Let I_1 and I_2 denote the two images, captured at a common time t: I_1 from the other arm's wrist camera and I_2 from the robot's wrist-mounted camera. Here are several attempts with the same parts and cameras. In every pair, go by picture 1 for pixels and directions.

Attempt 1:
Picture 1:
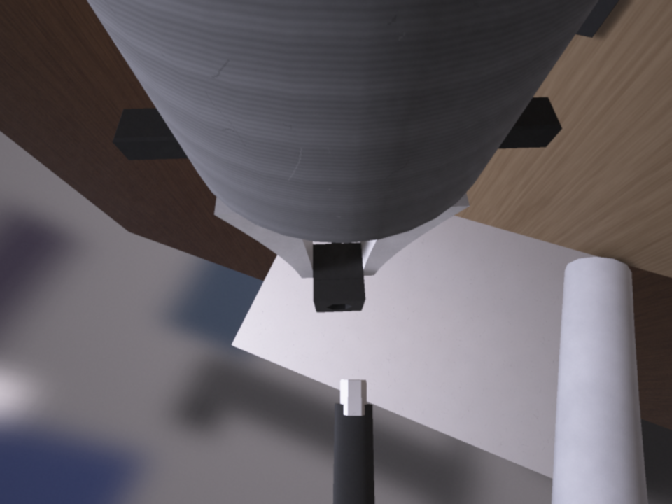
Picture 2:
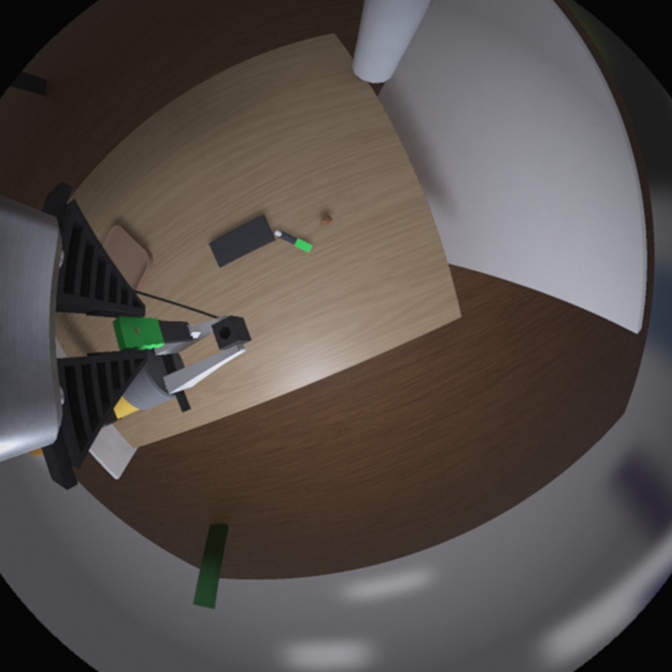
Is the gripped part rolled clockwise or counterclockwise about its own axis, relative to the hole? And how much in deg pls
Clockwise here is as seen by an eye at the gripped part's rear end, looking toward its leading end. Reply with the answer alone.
clockwise, 1.0 degrees
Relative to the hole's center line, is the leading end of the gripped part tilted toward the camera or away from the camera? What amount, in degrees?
toward, 2.1 degrees
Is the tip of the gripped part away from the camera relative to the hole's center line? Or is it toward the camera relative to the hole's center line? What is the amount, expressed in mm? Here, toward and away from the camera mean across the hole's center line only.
toward, 6.8 mm
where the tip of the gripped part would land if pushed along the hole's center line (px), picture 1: x=349, y=302

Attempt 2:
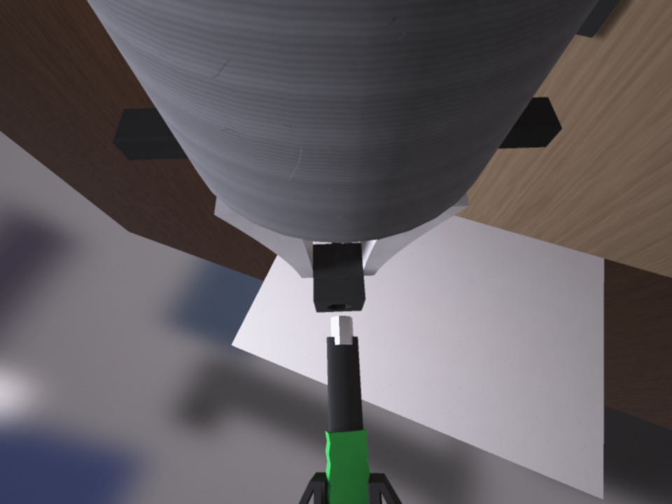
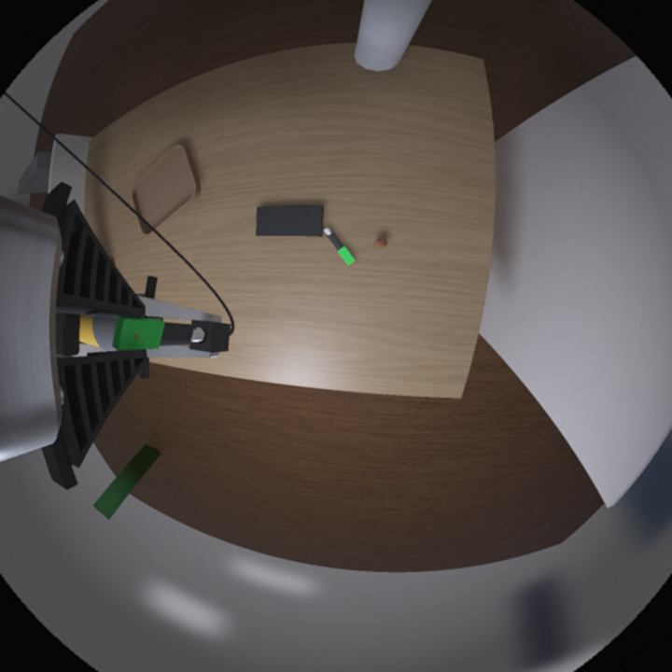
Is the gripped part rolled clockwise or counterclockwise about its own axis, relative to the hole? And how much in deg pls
clockwise, 13.1 degrees
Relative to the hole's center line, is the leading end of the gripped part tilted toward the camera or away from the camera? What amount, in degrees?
toward, 2.2 degrees
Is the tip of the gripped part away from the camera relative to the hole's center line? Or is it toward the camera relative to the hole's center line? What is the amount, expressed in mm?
away, 1.5 mm
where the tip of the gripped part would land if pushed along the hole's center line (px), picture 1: x=341, y=307
